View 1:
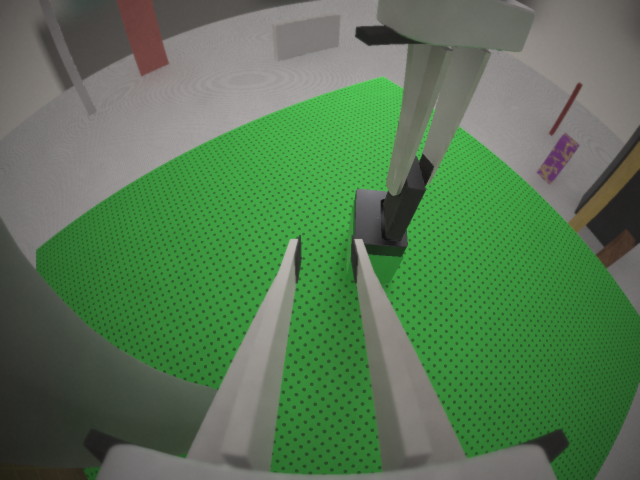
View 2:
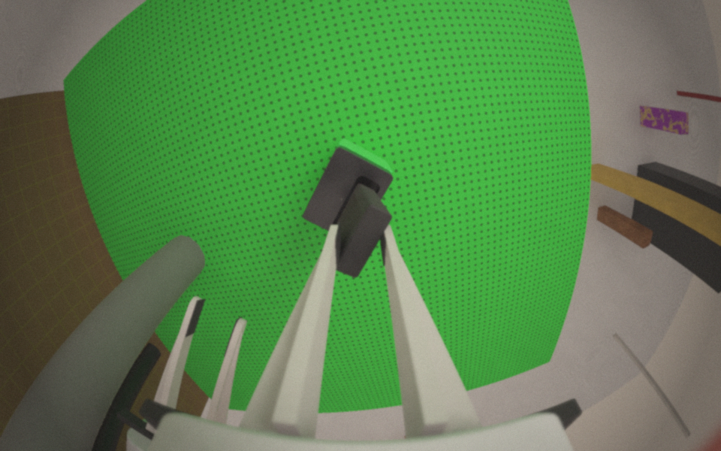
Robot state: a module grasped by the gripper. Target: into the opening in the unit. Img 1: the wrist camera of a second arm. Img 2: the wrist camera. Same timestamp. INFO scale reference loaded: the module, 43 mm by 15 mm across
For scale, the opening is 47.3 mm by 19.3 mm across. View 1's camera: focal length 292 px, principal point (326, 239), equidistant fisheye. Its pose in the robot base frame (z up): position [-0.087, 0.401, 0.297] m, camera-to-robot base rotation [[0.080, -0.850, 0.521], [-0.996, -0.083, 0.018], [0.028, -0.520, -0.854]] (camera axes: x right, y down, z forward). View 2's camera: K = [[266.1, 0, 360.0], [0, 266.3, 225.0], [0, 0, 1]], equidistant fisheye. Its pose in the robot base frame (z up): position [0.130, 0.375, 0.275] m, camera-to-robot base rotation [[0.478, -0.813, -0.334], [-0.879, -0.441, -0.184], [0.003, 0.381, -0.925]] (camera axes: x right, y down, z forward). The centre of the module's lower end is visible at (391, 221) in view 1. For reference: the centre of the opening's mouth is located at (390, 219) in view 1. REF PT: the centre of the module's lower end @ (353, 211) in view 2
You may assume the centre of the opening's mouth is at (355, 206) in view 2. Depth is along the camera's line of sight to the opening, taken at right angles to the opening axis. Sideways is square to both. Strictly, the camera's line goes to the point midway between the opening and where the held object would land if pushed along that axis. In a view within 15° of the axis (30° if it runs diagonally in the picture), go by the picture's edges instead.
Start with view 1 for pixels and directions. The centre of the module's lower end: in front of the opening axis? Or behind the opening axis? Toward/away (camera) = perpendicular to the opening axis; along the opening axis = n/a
in front
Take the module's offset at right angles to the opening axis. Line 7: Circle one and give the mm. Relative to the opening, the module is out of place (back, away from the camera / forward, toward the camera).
Forward, toward the camera, 3 mm
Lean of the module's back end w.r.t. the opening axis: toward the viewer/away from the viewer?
away
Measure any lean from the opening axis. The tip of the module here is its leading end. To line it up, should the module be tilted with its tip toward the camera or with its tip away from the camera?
Tilt it 6° with its tip away from the camera.
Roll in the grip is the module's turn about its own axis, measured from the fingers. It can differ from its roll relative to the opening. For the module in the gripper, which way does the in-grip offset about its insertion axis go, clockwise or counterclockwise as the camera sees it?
clockwise
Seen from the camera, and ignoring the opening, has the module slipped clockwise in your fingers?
Yes
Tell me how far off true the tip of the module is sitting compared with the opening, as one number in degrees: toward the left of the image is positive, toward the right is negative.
2°
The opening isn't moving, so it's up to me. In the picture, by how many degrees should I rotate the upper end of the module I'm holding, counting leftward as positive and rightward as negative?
2°
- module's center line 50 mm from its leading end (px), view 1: (408, 181)
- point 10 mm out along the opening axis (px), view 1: (393, 212)
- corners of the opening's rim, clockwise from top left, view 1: (380, 198), (399, 200), (402, 241), (381, 240)
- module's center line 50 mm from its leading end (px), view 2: (360, 236)
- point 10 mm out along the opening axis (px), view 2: (355, 210)
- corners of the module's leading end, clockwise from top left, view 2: (358, 183), (374, 191), (349, 237), (334, 230)
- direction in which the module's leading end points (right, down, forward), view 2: [-0.11, -0.34, 0.94]
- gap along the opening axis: 2 mm
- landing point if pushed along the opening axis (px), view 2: (353, 210)
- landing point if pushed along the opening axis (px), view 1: (391, 222)
